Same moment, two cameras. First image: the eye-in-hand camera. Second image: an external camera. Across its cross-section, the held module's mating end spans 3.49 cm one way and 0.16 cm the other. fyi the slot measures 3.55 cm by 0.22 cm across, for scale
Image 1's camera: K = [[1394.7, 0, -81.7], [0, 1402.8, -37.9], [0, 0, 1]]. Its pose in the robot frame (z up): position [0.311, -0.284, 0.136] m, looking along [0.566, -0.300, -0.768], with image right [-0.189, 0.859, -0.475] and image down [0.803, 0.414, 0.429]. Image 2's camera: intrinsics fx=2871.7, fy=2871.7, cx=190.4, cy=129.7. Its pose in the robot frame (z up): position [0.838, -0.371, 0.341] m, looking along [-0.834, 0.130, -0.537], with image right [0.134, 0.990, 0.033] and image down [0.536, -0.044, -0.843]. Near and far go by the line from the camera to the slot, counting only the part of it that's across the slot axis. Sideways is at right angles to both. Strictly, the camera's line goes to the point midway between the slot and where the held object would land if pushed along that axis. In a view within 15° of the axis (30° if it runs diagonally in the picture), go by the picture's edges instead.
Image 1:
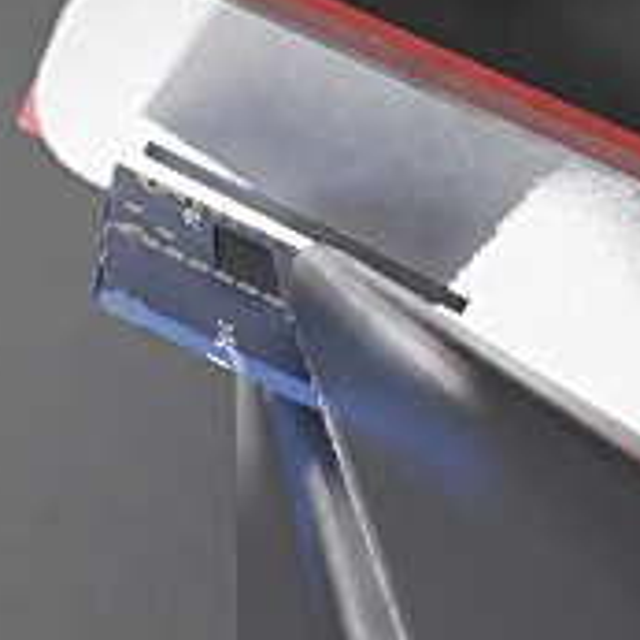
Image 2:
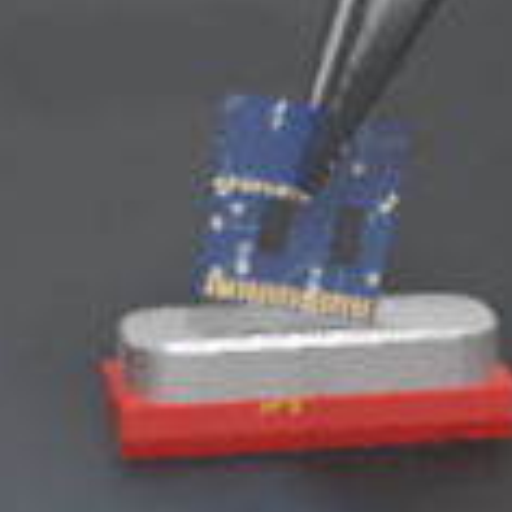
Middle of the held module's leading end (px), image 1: [270, 241]
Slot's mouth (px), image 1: [299, 224]
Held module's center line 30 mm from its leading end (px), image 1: [301, 355]
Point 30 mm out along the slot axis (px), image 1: [251, 334]
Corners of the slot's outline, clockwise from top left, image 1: [148, 138], [471, 299], [461, 317], [140, 155]
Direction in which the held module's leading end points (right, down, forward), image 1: [0.17, -0.11, 0.98]
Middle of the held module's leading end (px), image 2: [283, 307]
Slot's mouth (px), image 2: [292, 329]
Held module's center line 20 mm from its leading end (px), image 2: [301, 203]
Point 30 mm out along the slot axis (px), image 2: [291, 176]
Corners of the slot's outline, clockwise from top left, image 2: [198, 333], [382, 323], [385, 326], [200, 336]
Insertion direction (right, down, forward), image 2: [0.01, 0.97, 0.23]
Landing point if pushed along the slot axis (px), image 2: [283, 332]
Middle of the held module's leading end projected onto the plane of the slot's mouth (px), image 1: [277, 226]
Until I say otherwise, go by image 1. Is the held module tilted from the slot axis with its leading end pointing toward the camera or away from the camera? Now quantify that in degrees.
Away, 7 degrees
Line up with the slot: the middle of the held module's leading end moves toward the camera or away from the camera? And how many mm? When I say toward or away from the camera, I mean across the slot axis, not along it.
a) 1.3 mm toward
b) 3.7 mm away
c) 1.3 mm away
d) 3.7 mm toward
a
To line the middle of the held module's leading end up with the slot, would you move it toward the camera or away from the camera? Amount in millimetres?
Toward, 1.3 mm
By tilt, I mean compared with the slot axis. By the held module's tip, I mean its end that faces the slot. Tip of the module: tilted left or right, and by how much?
Left by 11°
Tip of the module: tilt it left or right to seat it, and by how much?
Right by 11°
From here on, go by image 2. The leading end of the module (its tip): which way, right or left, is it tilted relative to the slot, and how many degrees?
Left, 10°
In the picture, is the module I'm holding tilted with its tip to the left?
Yes
